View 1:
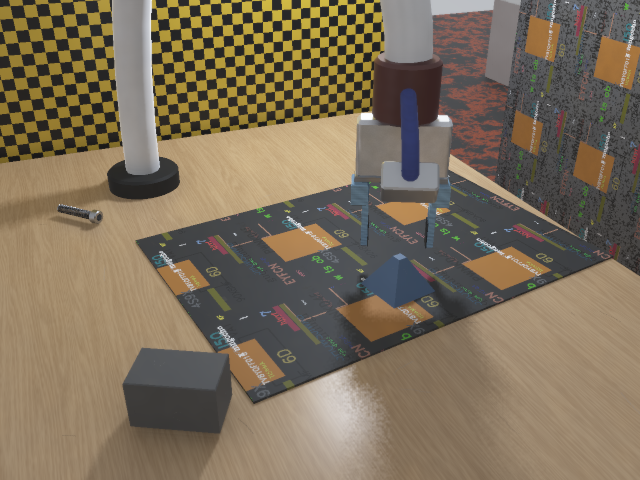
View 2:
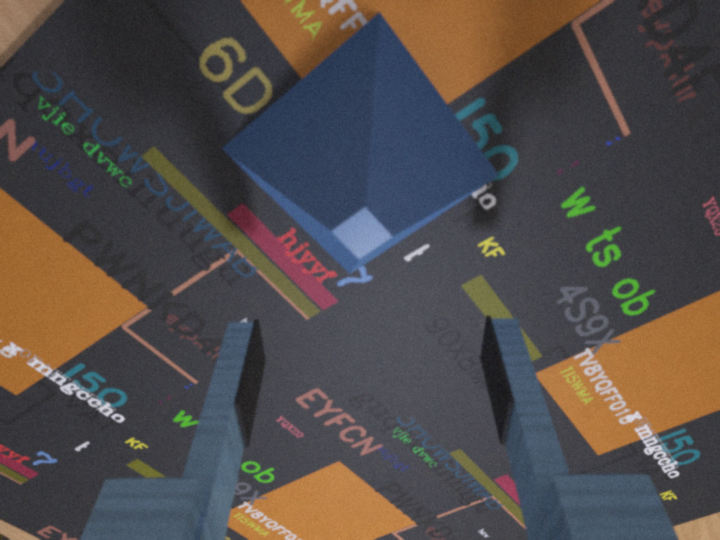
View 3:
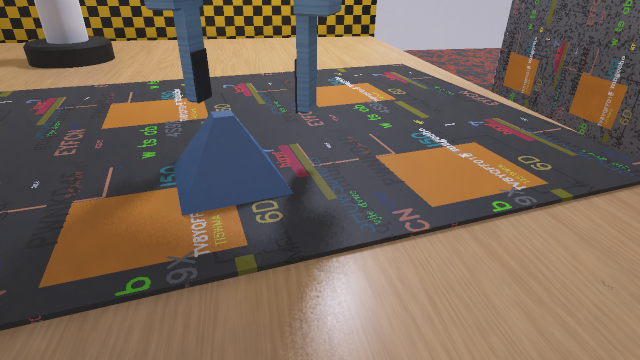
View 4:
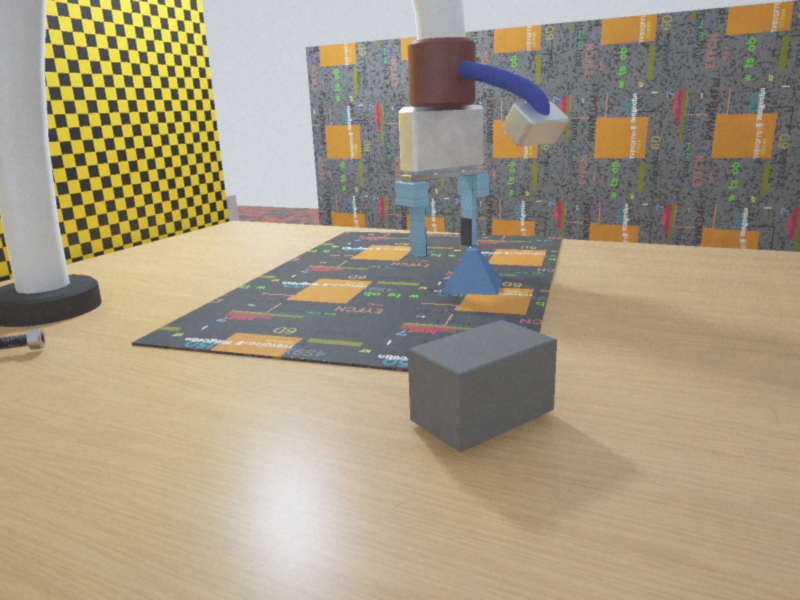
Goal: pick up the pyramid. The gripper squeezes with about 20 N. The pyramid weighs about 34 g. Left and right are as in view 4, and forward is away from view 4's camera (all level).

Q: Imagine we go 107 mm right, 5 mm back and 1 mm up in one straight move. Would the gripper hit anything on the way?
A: Yes.
